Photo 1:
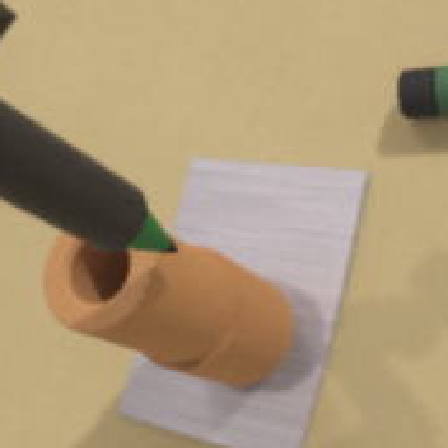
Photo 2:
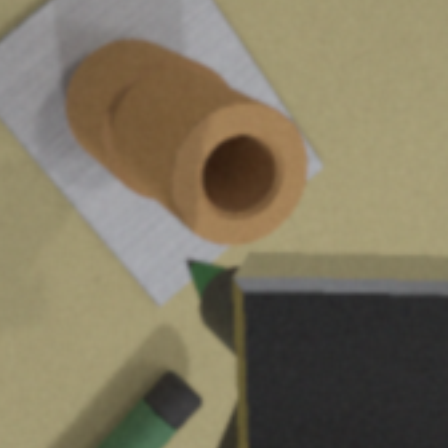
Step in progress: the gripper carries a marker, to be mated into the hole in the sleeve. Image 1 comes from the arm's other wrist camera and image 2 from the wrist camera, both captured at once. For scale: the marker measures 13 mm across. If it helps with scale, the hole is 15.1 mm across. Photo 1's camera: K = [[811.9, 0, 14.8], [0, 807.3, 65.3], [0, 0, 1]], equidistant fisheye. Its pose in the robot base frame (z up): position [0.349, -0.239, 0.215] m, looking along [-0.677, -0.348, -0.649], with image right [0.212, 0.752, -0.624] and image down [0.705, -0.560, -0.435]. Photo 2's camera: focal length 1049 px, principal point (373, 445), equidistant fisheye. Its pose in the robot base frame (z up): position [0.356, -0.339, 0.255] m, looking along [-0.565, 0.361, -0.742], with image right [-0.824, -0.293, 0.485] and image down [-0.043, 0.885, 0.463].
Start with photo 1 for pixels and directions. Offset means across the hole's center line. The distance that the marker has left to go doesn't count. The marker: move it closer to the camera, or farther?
Farther

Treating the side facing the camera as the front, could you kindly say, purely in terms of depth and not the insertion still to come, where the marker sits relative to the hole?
In front of it

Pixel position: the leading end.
(175, 250)

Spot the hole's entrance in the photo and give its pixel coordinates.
(96, 268)

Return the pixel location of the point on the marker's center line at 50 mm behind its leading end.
(12, 157)

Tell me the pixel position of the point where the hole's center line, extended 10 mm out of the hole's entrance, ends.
(68, 255)

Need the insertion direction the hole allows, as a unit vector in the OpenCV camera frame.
[0.62, 0.44, 0.65]

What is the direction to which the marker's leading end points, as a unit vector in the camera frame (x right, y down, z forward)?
[0.63, 0.45, 0.63]

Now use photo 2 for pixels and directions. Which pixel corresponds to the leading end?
(188, 261)

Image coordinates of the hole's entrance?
(241, 175)

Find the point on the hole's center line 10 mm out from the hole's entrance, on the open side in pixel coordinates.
(263, 189)

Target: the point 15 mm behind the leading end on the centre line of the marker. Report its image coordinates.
(219, 288)

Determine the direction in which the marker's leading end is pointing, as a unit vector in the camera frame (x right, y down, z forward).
[-0.50, -0.46, 0.73]

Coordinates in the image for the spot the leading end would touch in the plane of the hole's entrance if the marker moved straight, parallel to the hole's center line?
(188, 261)

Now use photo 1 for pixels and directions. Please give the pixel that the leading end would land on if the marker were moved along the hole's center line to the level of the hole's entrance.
(175, 250)
